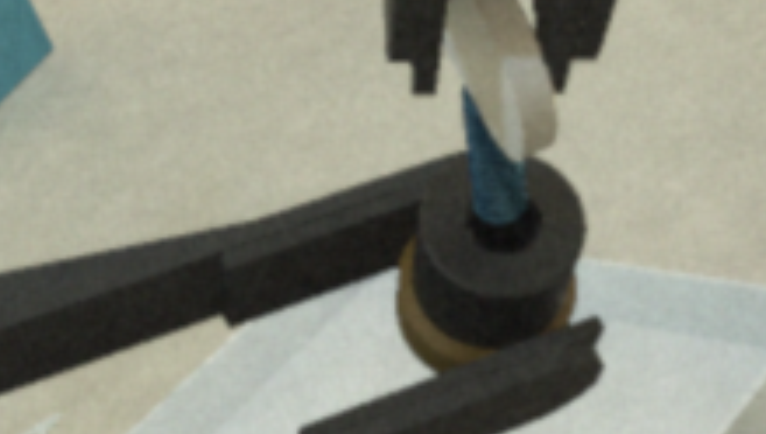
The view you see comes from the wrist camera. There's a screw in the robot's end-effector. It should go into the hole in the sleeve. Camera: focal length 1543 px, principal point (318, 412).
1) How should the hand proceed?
Swing the screw's tail end 11 deg right and 3 deg to the near side, pivoting on its tip. Shift the screw 0.8 mm right and 1.8 mm to the near side. Then push it straight in.
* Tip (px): (500, 201)
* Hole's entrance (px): (503, 220)
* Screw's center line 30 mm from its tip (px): (482, 17)
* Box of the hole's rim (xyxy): [470, 191, 535, 249]
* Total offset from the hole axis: 2.0 mm
